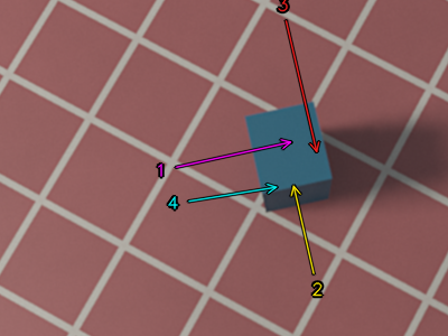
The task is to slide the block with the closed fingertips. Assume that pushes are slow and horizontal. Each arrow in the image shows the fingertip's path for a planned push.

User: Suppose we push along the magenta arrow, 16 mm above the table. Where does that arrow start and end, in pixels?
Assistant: From [175, 167] to [290, 142]

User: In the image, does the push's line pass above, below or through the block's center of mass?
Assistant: Above it

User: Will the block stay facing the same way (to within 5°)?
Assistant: No.
